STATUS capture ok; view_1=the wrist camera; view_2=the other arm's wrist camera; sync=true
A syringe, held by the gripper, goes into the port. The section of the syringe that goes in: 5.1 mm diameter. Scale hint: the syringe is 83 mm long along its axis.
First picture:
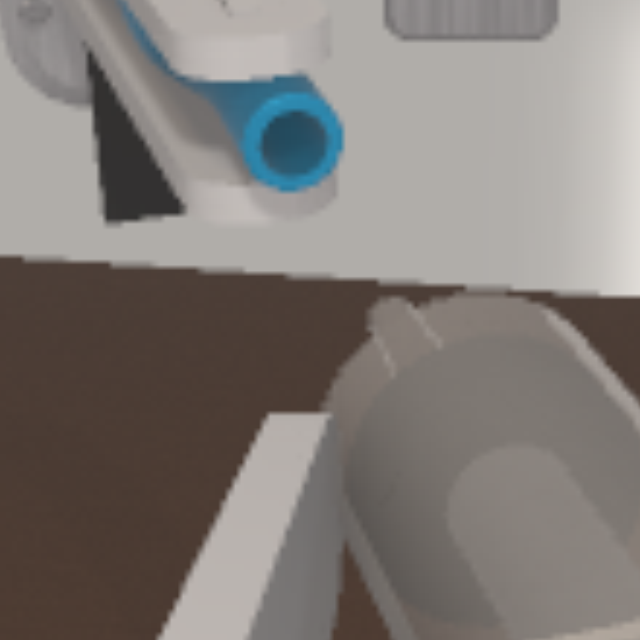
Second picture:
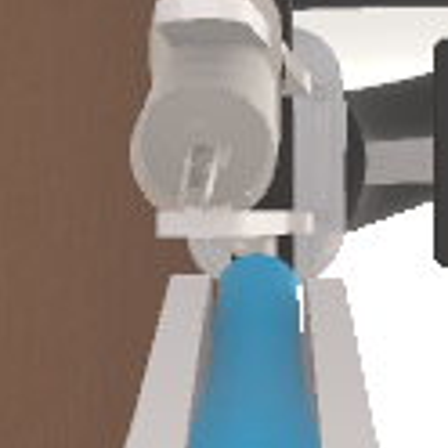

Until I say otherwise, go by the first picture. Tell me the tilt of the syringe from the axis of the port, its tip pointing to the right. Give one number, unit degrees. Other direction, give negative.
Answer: 0

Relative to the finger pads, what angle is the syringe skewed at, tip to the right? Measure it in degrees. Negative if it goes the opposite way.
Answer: -20

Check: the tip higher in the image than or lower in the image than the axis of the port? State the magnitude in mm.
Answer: lower, 9.0 mm
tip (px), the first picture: (391, 319)
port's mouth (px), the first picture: (294, 144)
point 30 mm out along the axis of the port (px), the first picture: (369, 259)
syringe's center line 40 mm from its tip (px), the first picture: (542, 554)
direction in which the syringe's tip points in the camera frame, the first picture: [-0.31, -0.38, 0.87]
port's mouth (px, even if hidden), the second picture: (257, 290)
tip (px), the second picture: (193, 201)
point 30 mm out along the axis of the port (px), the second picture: (259, 207)
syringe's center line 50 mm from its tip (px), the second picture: (211, 110)
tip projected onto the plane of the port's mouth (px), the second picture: (182, 262)
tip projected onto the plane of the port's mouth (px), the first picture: (333, 228)

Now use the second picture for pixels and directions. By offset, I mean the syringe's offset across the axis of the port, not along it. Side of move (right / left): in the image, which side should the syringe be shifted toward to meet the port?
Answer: Right

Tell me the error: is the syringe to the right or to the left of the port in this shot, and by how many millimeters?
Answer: To the left, 9.3 millimeters
